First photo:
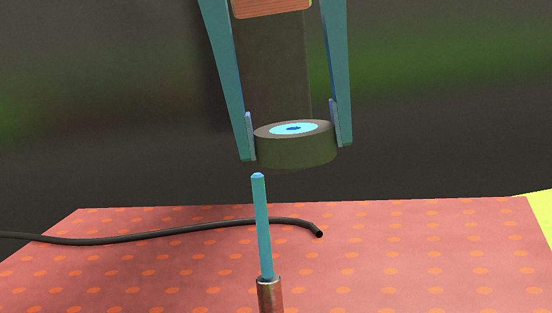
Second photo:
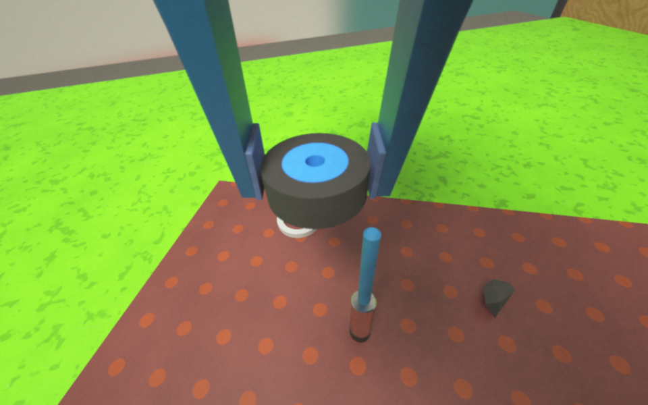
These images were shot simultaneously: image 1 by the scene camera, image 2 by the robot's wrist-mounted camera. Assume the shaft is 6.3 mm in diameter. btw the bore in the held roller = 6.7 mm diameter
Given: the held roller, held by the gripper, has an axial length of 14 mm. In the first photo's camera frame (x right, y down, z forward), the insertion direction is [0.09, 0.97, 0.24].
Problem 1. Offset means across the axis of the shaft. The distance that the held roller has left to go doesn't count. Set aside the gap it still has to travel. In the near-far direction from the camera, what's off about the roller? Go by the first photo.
It's too near the camera.
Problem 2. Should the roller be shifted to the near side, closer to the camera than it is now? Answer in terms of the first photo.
No
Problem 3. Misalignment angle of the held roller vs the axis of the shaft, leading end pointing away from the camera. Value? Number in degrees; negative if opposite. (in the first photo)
+1
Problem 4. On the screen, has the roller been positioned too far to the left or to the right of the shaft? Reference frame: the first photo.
It has been positioned too far to the right.
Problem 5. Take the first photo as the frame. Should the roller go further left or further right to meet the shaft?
left
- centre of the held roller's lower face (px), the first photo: x=296, y=159
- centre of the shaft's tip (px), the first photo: x=257, y=173
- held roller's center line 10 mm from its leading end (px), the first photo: x=294, y=137
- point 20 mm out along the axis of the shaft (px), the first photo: x=252, y=132
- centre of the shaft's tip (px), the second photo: x=372, y=231
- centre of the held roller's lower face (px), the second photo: x=317, y=192
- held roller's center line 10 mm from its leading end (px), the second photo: x=315, y=171
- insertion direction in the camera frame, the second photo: [0.05, 0.71, 0.70]
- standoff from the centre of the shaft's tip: 8.3 mm
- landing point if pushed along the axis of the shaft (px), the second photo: x=318, y=208
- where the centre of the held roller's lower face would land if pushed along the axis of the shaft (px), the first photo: x=298, y=176
